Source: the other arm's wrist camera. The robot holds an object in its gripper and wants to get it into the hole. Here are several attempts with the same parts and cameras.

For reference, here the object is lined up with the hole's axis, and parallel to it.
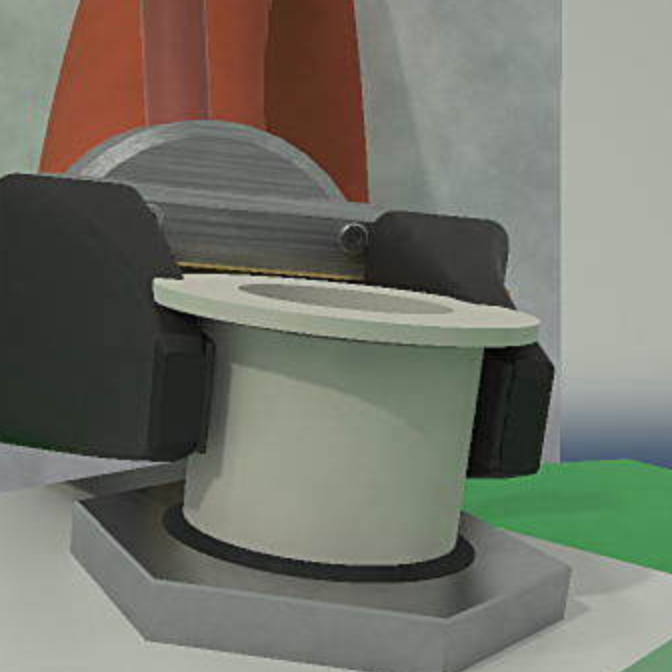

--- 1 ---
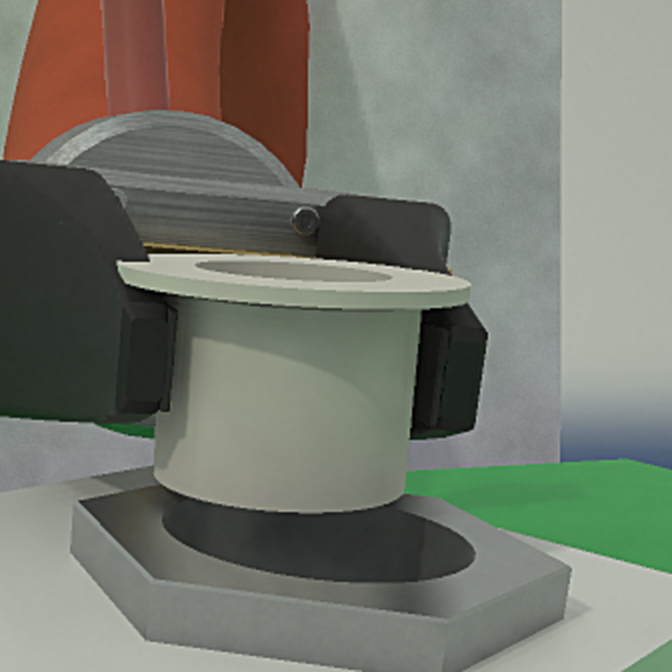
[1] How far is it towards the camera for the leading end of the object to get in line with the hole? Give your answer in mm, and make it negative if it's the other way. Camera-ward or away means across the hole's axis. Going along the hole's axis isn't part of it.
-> 15.0
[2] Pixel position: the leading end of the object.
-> [279, 478]
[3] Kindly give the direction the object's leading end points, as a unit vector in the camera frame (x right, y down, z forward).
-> [-0.06, 0.97, 0.25]

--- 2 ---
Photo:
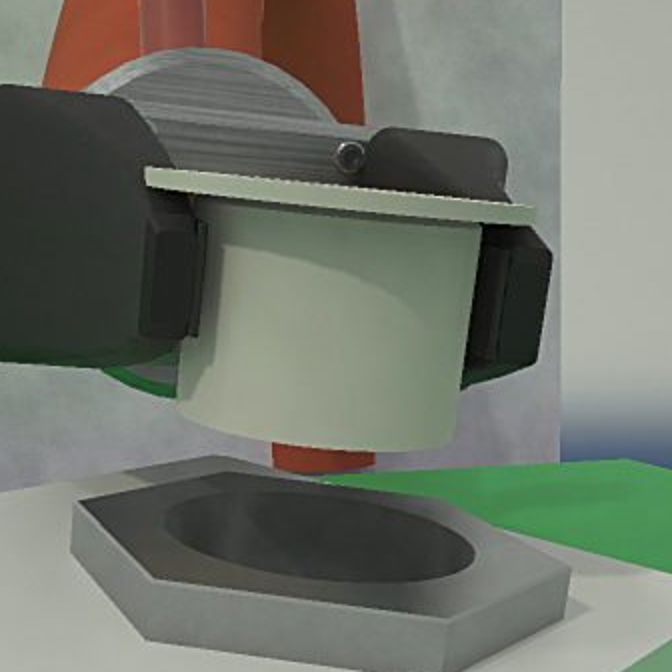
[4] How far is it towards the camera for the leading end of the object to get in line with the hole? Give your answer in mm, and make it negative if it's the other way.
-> 0.6
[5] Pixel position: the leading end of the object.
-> [314, 419]
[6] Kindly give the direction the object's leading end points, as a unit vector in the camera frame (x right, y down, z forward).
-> [-0.10, 0.97, 0.24]

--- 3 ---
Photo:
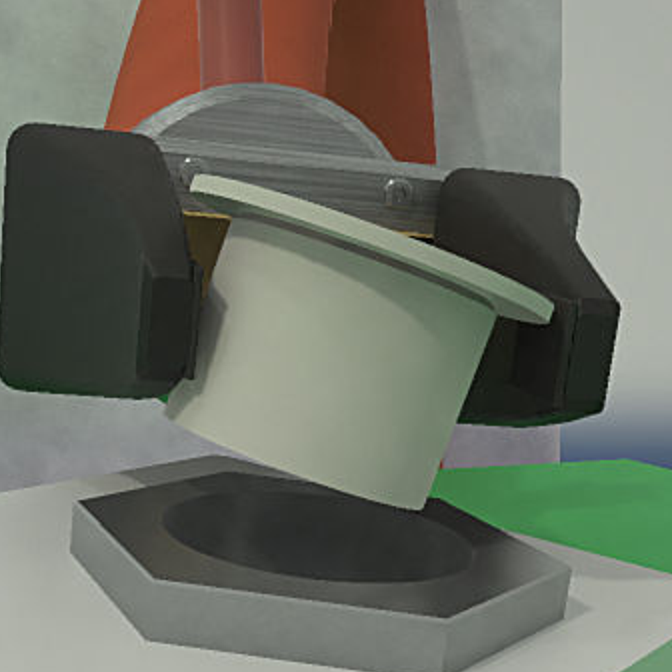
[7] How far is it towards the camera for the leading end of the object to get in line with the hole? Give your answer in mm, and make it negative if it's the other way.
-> 0.6
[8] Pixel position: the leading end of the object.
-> [293, 459]
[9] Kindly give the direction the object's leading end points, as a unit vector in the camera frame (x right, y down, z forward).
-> [-0.34, 0.93, 0.13]

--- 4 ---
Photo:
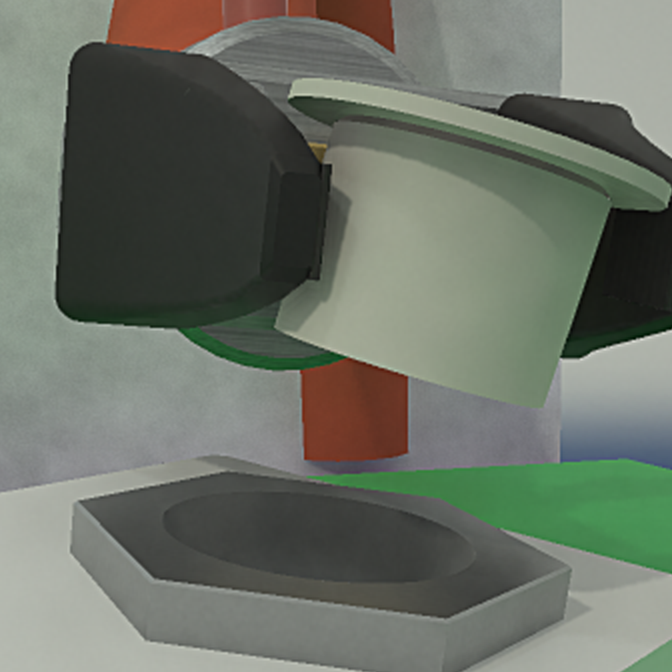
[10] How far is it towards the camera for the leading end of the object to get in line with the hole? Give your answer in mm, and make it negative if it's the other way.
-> 2.5
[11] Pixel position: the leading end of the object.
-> [407, 366]
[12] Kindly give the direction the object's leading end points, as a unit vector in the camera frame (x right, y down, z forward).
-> [-0.28, 0.94, 0.18]

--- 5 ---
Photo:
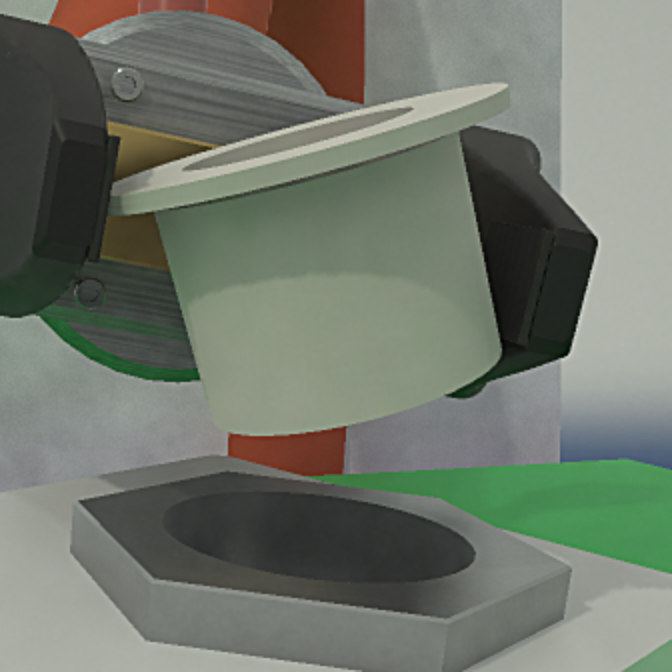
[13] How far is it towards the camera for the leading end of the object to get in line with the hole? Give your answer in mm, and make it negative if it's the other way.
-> -7.4
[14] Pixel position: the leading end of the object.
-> [354, 381]
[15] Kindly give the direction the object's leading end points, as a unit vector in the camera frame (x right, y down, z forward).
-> [0.25, 0.92, 0.31]

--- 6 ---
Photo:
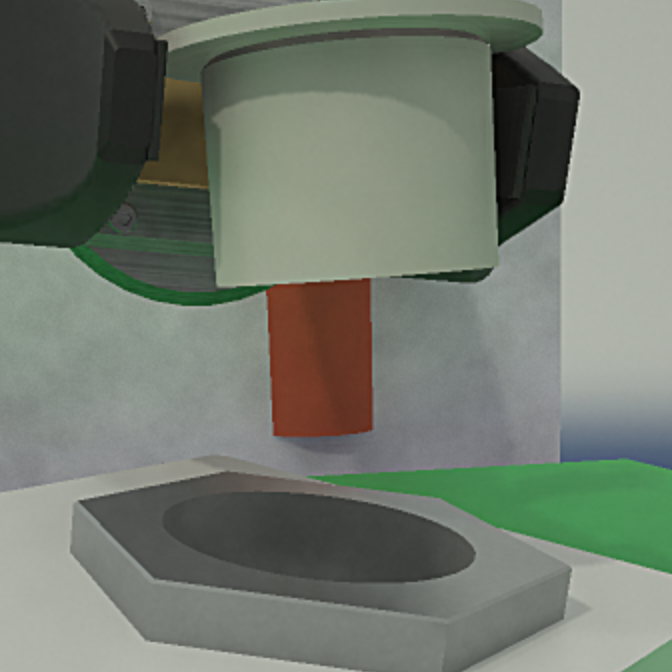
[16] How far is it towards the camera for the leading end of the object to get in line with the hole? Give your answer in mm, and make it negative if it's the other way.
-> 3.4
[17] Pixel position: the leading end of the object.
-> [356, 276]
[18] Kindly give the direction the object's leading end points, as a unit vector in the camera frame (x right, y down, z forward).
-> [0.07, 0.98, 0.17]

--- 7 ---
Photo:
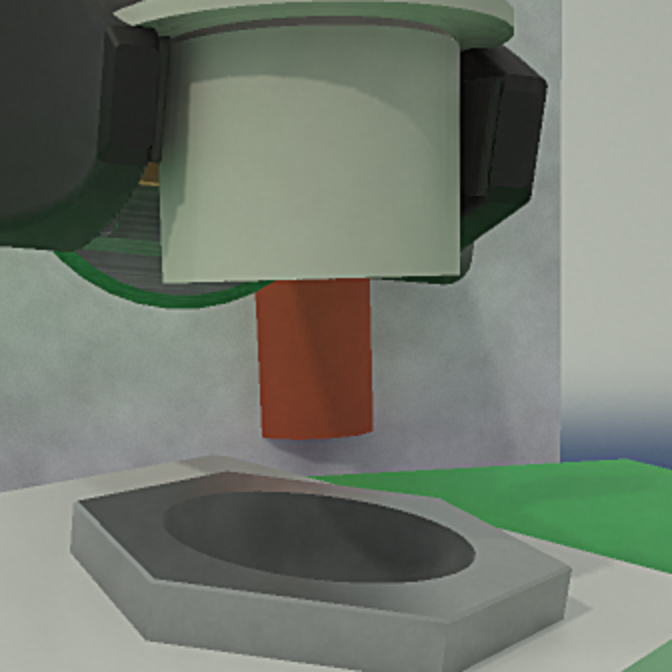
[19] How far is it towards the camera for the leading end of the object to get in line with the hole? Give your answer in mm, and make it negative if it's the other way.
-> -4.9
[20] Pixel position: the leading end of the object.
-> [310, 279]
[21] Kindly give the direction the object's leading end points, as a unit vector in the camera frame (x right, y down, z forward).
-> [0.03, 0.99, 0.16]
